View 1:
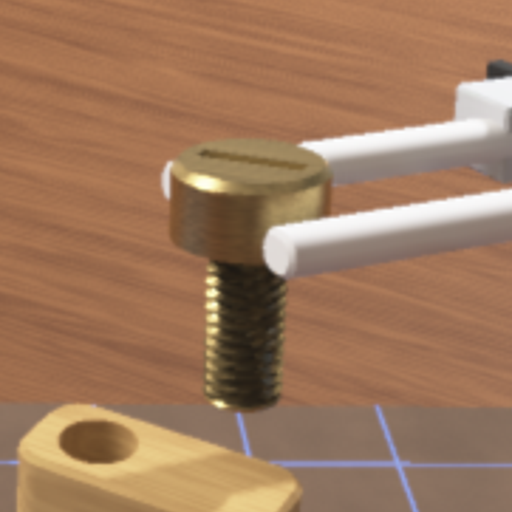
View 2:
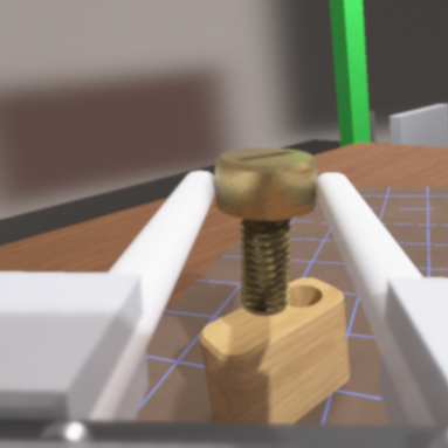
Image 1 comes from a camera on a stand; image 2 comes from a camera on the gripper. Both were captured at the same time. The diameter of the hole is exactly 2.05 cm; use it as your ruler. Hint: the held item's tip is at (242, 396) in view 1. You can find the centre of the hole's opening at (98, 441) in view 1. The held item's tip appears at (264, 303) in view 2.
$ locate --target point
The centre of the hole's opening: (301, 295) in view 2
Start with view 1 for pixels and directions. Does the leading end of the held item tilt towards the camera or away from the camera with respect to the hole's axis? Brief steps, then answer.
If it were straight, the held item would be seen about 58° from end-on
It's seen about 65° from end-on
Its top leans 65 - 58 = 7° away from the camera, so its leading end points towards the camera
Answer: Towards

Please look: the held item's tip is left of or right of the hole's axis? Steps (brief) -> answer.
Leading end at (242, 396), hole at (98, 441)
Gap along the axis ≈ 16.2 mm
Pushed straight in, it lands at (236, 451)
Its miss has a component of 138.4 px right
Scale that way ≈ 3.98 px/mm
Offset = 138.4 / 3.98 = 34.8 mm
Answer: Right

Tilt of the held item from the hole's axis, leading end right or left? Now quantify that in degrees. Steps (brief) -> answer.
Leading end at (242, 396)
50 mm back along its center line: (250, 204)
If it were straight, that would be at (261, 214)
The difference has a component of 11.7 px left
At about 4.29 px/mm, that's 11.7 / 4.29 = 2.7 mm
Its top leans asin(2.7 / 50) = 3° that way, so its leading end points right
Answer: Right, 3 degrees
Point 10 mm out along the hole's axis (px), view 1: (100, 408)
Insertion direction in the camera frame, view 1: [-0.05, 0.85, 0.52]
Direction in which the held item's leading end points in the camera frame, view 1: [-0.01, 0.91, 0.42]
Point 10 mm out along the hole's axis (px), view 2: (299, 277)
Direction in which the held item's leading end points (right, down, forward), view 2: [-0.01, 0.98, 0.22]
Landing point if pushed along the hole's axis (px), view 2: (269, 338)

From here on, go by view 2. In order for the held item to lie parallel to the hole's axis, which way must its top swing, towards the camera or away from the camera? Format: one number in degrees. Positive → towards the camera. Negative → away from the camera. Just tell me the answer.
0

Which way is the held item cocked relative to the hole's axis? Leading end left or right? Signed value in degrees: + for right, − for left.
-7

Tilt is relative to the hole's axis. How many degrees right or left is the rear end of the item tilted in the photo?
7° right.
